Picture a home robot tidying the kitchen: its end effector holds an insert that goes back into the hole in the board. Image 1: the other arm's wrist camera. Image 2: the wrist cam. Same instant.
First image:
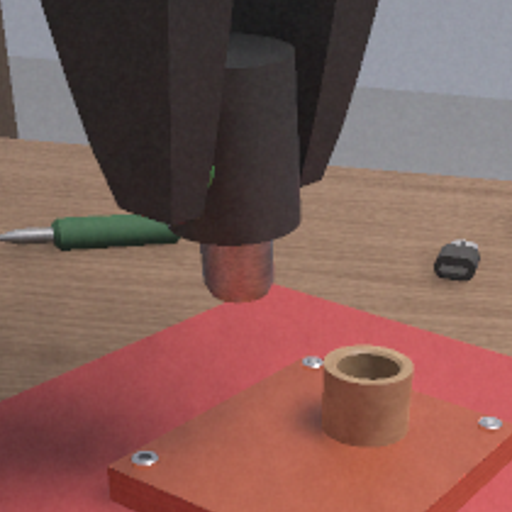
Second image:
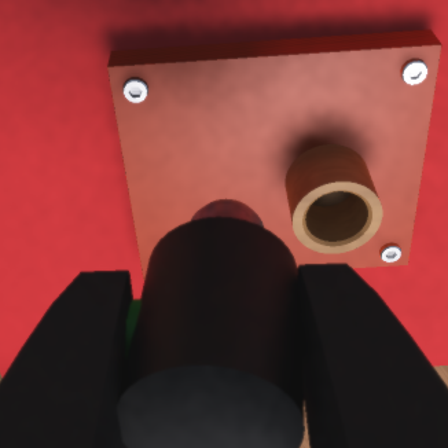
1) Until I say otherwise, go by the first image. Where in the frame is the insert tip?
(240, 290)
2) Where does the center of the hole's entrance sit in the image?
(368, 364)
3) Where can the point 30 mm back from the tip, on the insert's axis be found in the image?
(227, 139)
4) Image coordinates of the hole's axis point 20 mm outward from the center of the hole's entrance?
(373, 279)
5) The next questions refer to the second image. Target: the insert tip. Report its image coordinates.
(227, 224)
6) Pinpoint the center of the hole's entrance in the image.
(337, 219)
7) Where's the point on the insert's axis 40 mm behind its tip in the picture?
(211, 396)
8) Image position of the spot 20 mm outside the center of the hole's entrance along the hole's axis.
(353, 278)
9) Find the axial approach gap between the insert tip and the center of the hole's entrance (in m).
0.021 m
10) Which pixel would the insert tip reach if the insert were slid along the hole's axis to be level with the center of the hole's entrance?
(223, 165)
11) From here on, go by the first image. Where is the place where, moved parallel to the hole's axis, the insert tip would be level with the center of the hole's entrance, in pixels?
(241, 381)
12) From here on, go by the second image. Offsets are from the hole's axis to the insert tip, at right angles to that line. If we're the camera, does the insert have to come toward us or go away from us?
away from us
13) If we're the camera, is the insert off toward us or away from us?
toward us
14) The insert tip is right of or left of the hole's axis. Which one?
Left
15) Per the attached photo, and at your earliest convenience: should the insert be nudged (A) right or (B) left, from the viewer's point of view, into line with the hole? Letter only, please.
A
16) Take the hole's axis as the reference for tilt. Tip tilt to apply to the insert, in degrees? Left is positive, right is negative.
+5°
